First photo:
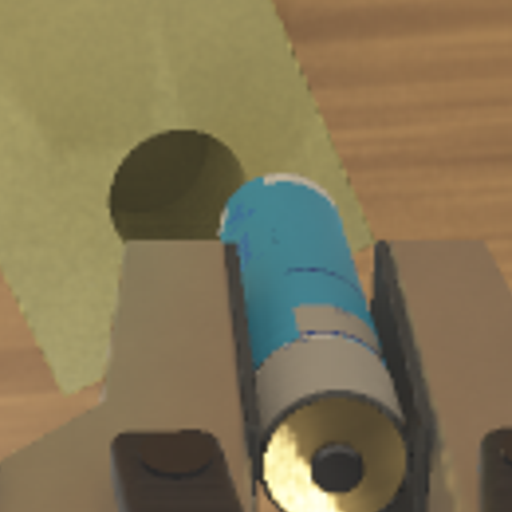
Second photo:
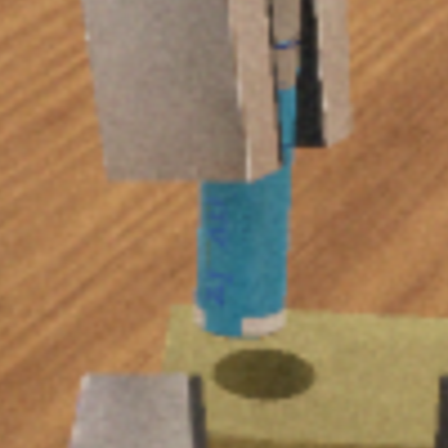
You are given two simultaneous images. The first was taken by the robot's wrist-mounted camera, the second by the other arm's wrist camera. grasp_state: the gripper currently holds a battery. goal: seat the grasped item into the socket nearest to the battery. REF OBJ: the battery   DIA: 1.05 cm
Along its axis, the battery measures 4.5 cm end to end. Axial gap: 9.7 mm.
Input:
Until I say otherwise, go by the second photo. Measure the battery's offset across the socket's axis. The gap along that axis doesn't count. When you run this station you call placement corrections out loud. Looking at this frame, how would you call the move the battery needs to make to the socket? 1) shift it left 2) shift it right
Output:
2

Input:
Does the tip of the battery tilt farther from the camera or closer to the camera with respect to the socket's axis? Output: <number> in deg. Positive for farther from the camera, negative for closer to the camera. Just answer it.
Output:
-10

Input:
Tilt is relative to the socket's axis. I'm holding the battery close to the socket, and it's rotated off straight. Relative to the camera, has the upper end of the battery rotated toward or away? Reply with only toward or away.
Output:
away

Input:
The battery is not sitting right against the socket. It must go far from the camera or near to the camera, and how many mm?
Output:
Far from the camera, by 6 mm.

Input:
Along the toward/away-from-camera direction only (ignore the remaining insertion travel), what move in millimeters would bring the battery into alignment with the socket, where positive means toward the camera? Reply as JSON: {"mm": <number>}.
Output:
{"mm": -6}
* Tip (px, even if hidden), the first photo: (279, 228)
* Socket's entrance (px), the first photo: (179, 198)
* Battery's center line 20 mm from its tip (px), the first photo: (301, 320)
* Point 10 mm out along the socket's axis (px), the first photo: (202, 229)
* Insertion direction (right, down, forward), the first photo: [-0.21, -0.27, 0.94]
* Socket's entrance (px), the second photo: (264, 373)
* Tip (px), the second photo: (239, 326)
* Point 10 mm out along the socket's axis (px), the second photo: (267, 301)
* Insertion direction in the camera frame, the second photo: [-0.03, 0.88, 0.47]
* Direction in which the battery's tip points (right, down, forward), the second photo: [-0.04, 0.95, 0.31]
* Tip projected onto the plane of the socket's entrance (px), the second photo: (236, 397)
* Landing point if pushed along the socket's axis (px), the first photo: (253, 198)
